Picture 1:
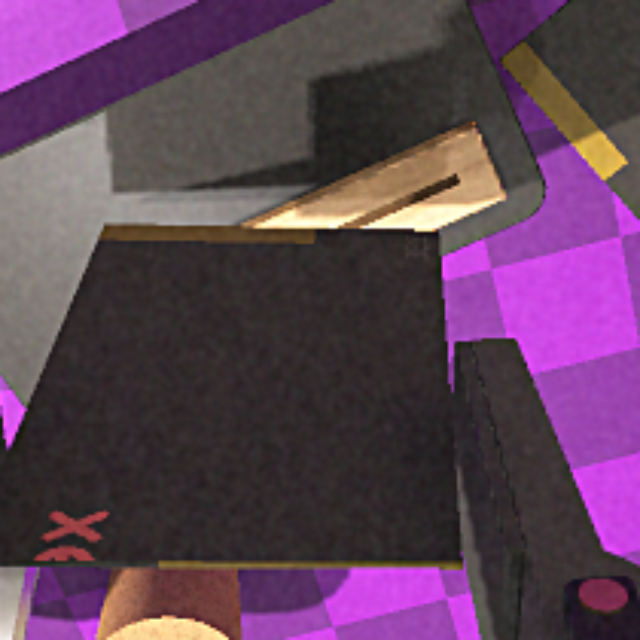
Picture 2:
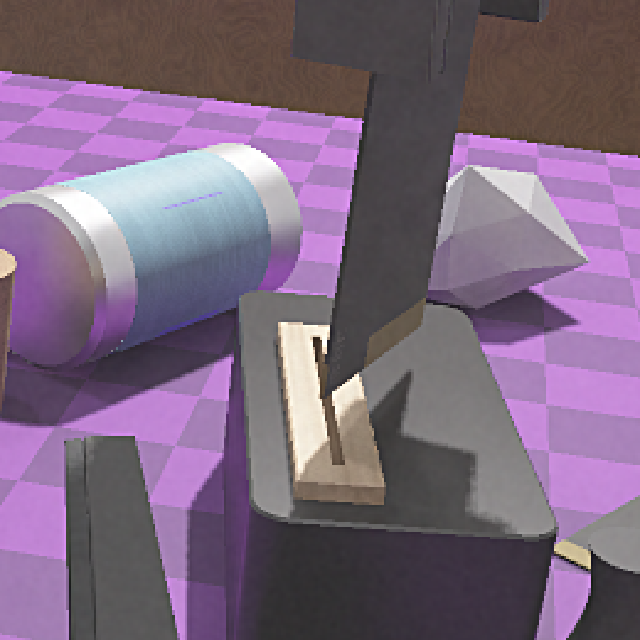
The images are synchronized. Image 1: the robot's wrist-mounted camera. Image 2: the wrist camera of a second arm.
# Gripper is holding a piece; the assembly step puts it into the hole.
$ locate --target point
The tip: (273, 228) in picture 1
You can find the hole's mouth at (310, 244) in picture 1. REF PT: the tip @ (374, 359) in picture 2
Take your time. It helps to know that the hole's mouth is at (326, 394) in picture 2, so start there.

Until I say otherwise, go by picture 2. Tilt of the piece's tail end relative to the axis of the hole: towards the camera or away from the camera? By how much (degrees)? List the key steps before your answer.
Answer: Tip at (374, 359)
30 mm back along its center line: (402, 194)
If it were straight, that would be at (397, 197)
The difference has a component of 3.9 px away from the camera
At about 1.64 px/mm, that's 3.9 / 1.64 = 2.4 mm
Its tail end leans asin(2.4 / 30) = 5° that way, so its tip points towards the camera
=> Away, 5°
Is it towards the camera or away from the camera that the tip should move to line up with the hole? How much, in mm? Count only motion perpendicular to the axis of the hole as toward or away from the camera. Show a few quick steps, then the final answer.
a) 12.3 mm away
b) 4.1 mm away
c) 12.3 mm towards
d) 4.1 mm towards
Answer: Picture 2: tip at (374, 359), hole at (326, 394)
Picture 1: tip at (273, 228), hole at (310, 244)
Let g be the gap along the axis, d the offset away from picture 2's camera, and s the offset to the right in picture 2
s ≈ 7.6 mm
In picture 2 it looks 7.2 mm out along the axis: 0.92 g + 0.4 d - 0.01 s = 7.2
In picture 1 it looks -5.8 mm across the axis (right is positive): -0.97 d - 0.24 s = -5.8
Solving: g = 6.1 mm, d = 4.1 mm
=> d
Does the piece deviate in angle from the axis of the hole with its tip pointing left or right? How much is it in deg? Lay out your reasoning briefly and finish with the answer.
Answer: Tip at (374, 359)
30 mm back along its center line: (402, 194)
If it were straight, that would be at (397, 197)
The difference has a component of 5.3 px right
At about 5.9 px/mm, that's 5.3 / 5.9 = 0.9 mm
Its tail end leans asin(0.9 / 30) = 2° that way, so its tip points left
=> Left, 2°
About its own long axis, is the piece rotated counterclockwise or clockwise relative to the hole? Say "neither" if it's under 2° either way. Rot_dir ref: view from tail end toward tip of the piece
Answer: Clockwise
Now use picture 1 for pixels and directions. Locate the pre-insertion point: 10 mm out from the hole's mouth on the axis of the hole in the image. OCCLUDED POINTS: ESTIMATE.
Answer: (312, 271)
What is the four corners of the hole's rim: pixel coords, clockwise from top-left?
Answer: (163, 304), (454, 174), (459, 184), (169, 313)
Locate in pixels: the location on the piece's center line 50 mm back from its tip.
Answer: (245, 391)
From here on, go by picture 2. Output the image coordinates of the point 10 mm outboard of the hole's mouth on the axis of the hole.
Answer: (333, 342)
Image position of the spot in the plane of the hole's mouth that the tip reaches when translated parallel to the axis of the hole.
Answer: (369, 391)
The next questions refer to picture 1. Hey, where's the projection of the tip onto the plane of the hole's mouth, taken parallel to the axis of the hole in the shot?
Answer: (272, 212)
